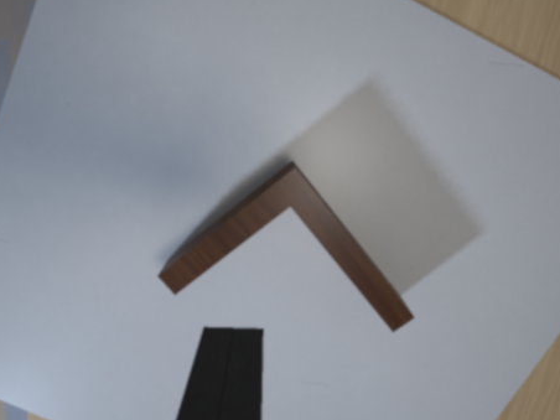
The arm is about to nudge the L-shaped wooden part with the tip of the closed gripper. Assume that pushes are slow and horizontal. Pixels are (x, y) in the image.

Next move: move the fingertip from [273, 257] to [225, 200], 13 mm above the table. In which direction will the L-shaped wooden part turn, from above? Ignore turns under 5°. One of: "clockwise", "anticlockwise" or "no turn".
clockwise
